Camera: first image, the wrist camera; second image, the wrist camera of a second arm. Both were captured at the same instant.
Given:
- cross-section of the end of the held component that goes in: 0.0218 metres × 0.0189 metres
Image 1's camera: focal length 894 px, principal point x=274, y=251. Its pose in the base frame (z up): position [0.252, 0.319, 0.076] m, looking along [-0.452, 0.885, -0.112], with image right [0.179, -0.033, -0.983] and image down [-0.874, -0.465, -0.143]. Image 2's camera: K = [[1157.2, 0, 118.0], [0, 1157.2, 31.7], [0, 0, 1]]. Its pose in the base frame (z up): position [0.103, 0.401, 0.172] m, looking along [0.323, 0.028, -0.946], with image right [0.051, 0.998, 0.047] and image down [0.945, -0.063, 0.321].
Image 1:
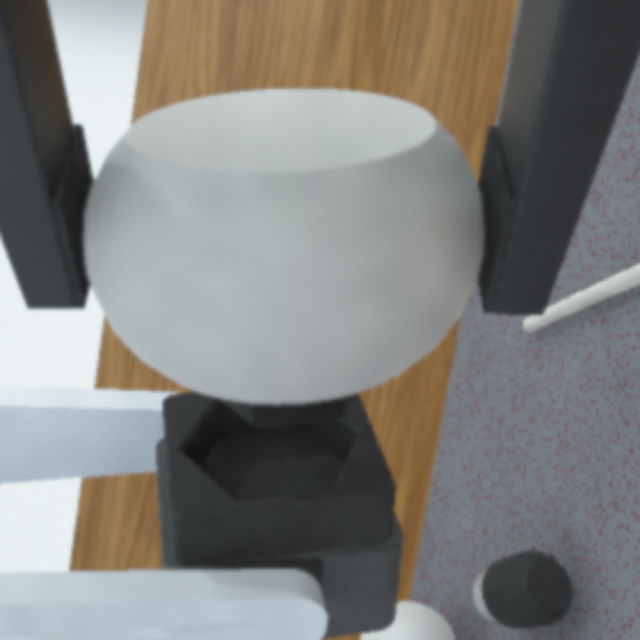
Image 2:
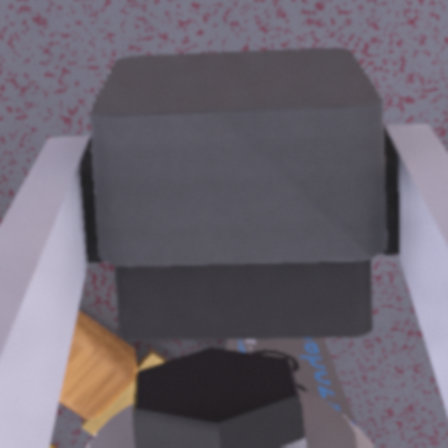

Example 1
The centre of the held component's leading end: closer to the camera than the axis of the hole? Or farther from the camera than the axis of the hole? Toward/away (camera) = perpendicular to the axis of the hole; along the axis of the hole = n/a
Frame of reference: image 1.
Closer

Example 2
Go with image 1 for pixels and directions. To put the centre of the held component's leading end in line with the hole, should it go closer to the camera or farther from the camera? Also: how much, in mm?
Farther, 3 mm

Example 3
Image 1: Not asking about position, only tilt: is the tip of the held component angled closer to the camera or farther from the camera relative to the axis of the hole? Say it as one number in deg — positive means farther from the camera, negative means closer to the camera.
-3

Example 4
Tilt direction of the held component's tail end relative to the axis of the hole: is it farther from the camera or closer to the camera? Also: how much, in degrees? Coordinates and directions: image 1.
Farther, 3°

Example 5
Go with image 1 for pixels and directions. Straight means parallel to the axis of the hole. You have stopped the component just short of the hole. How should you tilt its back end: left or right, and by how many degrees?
Right, 2°

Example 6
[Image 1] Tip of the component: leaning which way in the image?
Right

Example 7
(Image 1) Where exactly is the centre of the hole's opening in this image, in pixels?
x=271, y=439

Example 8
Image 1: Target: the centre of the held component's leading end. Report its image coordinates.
x=288, y=382

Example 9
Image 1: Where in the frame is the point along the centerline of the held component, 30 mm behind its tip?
x=281, y=160

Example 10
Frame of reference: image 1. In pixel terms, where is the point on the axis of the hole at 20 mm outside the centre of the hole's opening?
x=272, y=316

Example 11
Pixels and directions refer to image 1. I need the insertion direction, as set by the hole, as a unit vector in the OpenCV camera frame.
[0.00, 0.89, 0.46]

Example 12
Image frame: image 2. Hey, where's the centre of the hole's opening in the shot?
x=242, y=286

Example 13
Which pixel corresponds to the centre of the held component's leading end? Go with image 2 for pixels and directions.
x=213, y=382

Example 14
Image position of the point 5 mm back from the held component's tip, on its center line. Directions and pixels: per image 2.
x=218, y=423

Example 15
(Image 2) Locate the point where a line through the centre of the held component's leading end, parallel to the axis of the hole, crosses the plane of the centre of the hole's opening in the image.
x=209, y=282

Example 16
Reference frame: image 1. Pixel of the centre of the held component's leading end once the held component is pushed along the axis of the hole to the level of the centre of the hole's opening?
x=288, y=455
